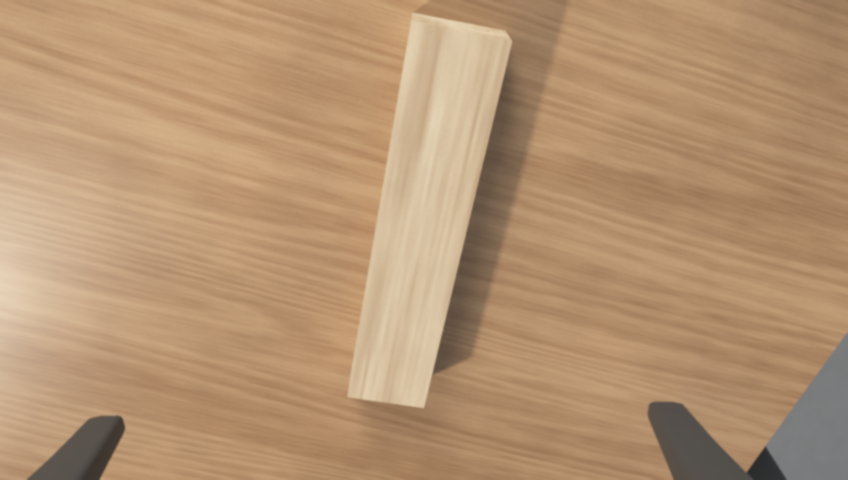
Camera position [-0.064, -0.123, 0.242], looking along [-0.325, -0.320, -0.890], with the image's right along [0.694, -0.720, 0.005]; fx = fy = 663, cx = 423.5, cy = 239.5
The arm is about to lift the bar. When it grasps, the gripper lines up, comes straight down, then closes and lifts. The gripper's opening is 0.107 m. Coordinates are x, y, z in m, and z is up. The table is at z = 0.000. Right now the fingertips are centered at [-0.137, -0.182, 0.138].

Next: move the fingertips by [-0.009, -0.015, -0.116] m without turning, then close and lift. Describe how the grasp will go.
The fingers miss it, and close on air.
